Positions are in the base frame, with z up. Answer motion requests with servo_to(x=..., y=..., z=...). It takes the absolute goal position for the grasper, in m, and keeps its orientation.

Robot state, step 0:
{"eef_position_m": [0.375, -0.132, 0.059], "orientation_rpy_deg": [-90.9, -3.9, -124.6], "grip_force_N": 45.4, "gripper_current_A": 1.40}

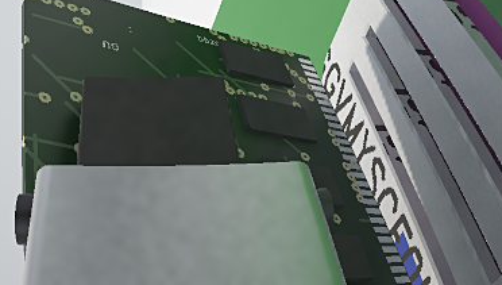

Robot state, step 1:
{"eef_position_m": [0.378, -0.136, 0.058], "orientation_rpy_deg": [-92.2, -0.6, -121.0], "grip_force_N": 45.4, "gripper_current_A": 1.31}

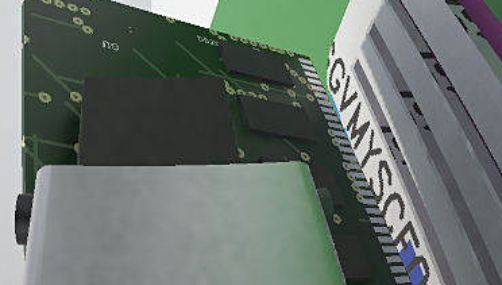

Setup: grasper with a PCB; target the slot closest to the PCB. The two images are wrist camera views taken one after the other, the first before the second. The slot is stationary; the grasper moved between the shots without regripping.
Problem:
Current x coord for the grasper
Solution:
0.378 m

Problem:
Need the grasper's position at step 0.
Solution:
[0.375, -0.132, 0.059]

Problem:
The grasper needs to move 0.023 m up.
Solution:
servo_to(x=0.378, y=-0.136, z=0.081)
